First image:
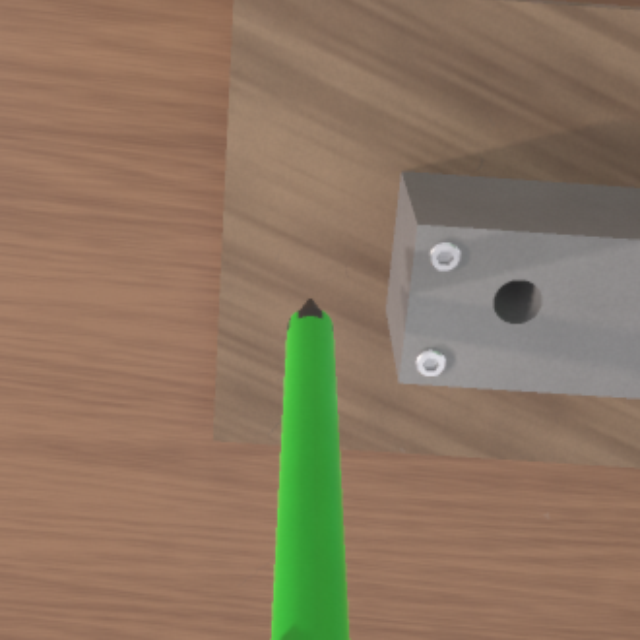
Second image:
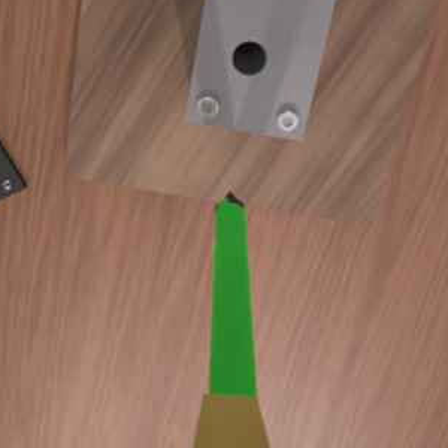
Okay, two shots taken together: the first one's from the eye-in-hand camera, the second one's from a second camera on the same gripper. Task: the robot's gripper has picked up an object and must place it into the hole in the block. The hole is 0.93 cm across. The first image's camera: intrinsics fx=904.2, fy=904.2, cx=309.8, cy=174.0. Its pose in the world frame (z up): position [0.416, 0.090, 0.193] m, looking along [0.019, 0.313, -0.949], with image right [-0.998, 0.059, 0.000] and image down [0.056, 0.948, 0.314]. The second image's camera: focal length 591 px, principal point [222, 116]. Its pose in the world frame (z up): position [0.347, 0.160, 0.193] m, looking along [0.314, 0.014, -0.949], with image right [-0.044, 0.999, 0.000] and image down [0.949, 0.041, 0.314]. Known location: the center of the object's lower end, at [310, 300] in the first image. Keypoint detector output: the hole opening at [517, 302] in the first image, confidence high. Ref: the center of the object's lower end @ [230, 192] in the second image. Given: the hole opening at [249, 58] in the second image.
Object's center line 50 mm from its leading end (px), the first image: [310, 463]
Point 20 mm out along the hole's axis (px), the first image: [543, 355]
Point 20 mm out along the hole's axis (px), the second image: [253, 77]
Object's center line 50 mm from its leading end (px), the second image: [231, 298]
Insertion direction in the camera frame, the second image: [0.00, -0.31, 0.95]
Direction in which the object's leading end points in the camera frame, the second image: [0.01, -0.31, 0.95]
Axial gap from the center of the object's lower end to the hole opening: 1.1 mm
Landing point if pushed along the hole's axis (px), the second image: [230, 191]
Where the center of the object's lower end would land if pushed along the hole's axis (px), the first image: [310, 297]
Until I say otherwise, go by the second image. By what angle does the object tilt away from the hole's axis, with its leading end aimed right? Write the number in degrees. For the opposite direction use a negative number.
0
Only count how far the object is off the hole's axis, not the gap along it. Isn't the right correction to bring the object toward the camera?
Yes
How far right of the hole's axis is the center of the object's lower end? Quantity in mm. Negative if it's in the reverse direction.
-8.3
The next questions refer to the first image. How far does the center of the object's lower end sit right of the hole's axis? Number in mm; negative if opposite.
-37.7
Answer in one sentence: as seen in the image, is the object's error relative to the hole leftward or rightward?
Its error is leftward.
